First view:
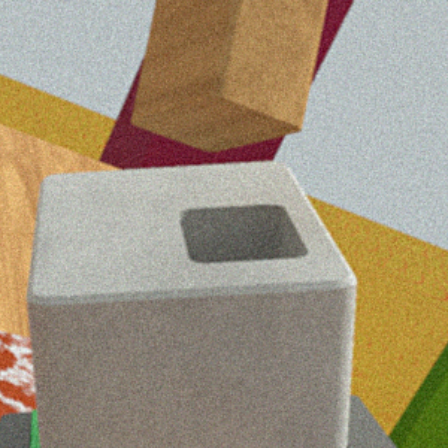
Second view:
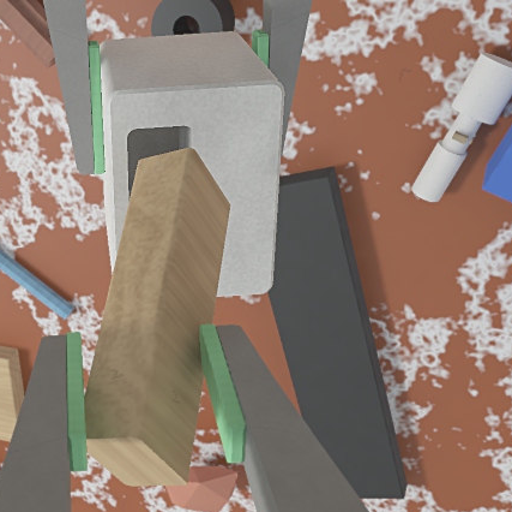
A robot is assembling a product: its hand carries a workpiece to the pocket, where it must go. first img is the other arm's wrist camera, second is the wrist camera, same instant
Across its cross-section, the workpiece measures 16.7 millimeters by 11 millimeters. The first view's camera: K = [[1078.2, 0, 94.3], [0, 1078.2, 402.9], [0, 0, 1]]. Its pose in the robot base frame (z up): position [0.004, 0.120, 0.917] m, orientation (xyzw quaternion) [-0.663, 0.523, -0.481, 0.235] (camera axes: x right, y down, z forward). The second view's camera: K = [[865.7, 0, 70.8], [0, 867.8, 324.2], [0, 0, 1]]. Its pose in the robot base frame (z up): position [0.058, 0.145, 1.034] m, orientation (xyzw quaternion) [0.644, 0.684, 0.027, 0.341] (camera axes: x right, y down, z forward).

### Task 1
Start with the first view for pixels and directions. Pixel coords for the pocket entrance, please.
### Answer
(239, 231)
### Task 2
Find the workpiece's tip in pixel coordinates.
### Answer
(212, 126)
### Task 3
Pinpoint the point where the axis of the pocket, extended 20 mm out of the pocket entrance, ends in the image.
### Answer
(240, 40)
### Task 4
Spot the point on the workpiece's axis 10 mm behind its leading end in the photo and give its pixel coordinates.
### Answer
(232, 30)
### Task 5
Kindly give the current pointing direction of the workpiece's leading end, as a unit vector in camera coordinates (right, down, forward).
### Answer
[-0.20, 0.98, -0.02]
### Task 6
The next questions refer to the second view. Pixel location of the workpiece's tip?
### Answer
(185, 184)
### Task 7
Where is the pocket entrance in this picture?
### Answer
(160, 173)
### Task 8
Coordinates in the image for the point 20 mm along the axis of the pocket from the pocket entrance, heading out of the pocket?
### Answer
(172, 215)
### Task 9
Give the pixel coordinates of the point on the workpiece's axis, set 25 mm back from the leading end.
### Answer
(162, 303)
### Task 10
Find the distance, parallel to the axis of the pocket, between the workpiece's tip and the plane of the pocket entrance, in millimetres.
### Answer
12.2 mm
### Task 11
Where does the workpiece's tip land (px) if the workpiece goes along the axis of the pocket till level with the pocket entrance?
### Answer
(176, 161)
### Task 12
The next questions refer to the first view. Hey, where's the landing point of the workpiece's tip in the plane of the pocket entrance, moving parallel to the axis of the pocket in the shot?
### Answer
(213, 240)
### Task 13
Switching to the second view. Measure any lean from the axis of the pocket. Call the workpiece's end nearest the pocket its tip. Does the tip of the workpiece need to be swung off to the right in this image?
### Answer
No.
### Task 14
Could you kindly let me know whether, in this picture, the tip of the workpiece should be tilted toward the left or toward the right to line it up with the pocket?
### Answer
The tip should be tilted toward the left.
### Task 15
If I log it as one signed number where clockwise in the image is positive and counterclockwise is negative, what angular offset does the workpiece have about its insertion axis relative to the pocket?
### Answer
-25°
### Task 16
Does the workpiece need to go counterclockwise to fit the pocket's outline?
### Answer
No
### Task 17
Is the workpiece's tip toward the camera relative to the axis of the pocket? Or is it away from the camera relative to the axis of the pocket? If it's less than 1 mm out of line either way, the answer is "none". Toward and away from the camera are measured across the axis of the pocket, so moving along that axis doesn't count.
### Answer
Toward
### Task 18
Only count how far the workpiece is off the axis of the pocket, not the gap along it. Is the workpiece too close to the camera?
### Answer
Yes.
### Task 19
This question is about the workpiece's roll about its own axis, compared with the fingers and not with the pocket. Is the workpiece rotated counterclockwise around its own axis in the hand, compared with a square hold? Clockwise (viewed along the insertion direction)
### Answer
Yes
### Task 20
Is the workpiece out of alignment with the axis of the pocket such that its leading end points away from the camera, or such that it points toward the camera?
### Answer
Toward
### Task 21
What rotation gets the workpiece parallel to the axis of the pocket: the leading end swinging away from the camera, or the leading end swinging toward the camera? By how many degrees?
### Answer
24° away
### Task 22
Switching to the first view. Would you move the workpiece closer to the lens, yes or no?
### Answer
No
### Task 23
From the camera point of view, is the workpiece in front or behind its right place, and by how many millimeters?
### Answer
In front, 2.7 mm
